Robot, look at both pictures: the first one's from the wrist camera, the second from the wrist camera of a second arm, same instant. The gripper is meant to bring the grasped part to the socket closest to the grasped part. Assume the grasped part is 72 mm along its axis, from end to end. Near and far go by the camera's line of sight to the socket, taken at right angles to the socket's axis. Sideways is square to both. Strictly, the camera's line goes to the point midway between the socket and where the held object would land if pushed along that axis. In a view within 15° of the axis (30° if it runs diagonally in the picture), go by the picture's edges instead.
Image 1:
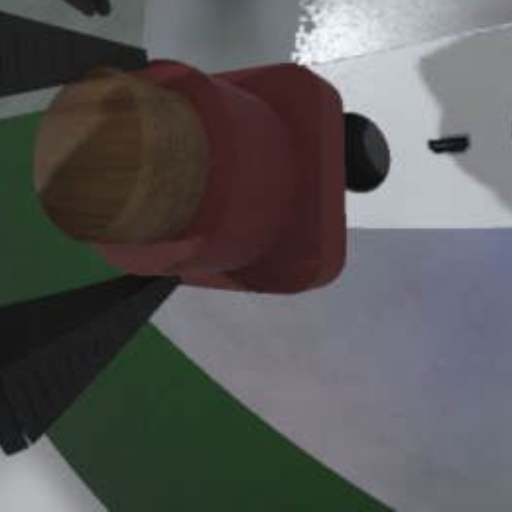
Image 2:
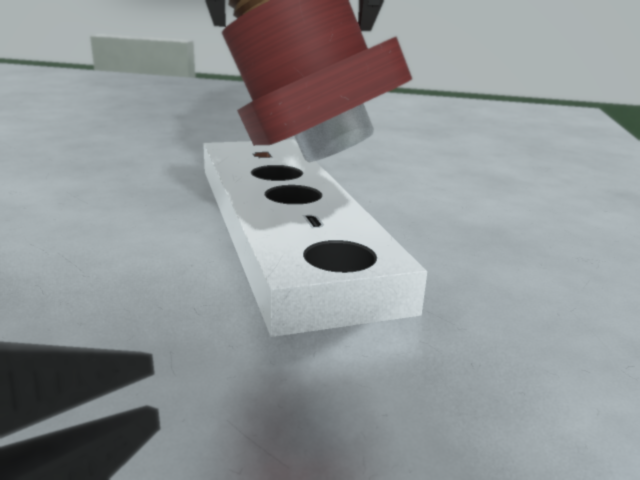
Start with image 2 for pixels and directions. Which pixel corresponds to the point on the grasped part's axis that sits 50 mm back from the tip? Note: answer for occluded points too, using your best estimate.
(285, 18)
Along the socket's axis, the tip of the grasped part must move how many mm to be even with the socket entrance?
45.8 mm
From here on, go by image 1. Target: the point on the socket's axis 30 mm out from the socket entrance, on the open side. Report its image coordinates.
(301, 179)
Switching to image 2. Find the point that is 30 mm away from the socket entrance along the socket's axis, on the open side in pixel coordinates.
(344, 186)
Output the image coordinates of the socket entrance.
(340, 255)
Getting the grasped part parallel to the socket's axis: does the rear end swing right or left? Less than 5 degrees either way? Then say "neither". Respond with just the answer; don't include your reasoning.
Right
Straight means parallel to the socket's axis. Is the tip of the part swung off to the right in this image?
Yes.
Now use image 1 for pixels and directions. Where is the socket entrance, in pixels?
(353, 153)
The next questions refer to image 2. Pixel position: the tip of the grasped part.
(340, 147)
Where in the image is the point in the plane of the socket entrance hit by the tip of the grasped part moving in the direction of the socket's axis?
(334, 255)
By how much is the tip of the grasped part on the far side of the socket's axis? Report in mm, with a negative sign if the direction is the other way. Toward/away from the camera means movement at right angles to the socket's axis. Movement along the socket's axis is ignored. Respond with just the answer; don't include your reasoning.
-0.2
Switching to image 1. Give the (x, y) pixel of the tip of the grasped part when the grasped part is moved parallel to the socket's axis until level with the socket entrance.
(353, 147)
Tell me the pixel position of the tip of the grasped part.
(268, 188)
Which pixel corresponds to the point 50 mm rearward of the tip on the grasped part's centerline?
(156, 167)
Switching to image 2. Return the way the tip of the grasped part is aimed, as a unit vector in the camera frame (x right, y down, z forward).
[0.40, 0.88, 0.25]
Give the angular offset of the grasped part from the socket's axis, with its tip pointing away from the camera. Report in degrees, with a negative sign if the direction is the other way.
-7.6
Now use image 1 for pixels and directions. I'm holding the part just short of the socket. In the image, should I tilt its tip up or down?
Up
